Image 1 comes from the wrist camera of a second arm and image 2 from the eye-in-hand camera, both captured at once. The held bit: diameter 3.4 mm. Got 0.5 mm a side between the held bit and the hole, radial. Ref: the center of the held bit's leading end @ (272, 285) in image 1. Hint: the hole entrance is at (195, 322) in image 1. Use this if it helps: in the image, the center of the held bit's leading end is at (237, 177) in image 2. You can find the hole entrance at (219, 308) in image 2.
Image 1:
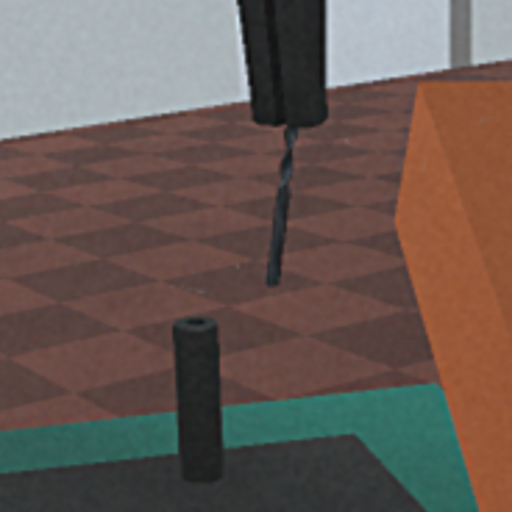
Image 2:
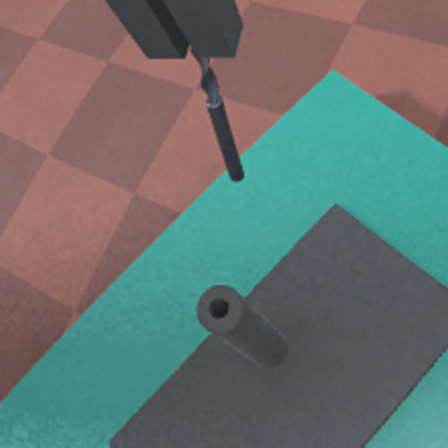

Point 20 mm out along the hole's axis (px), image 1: (191, 237)
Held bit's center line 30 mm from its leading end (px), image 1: (287, 162)
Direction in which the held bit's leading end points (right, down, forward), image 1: [-0.10, 0.98, 0.15]
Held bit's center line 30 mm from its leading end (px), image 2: (207, 77)
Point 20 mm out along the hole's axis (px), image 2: (180, 275)
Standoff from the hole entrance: 1.5 mm
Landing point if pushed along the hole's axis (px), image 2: (239, 180)
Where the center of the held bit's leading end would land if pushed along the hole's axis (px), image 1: (272, 291)

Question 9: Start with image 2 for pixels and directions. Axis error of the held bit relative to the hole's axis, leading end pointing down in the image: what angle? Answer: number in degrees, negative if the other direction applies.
+10

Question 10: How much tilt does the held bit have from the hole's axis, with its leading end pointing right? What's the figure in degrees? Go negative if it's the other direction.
-4

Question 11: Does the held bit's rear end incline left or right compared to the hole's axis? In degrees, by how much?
Right, 4°

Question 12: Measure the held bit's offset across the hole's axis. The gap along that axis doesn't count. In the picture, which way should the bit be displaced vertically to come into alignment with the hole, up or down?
Down

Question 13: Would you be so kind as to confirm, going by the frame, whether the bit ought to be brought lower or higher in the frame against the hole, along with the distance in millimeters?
Lower, 29.0 mm

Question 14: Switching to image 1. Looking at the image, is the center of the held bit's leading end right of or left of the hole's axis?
Right

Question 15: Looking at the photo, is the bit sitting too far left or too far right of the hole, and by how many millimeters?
Too far right, 18.0 mm
